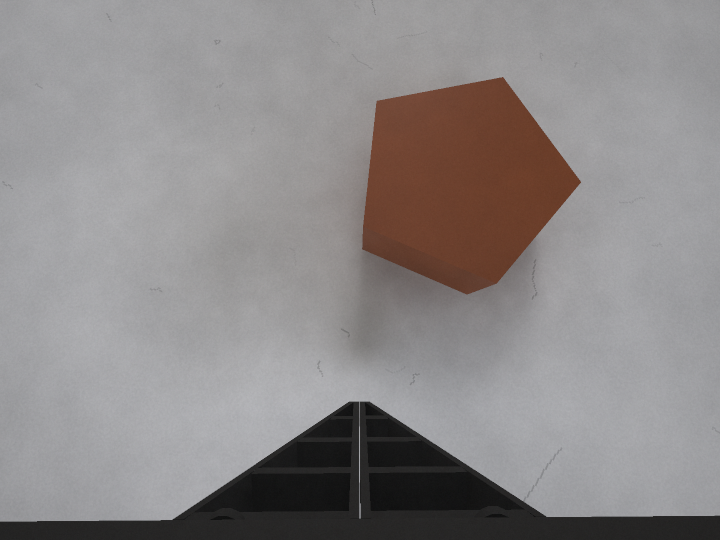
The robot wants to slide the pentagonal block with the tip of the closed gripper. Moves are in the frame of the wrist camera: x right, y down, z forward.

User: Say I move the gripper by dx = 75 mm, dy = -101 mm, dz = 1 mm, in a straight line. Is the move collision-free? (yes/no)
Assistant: no
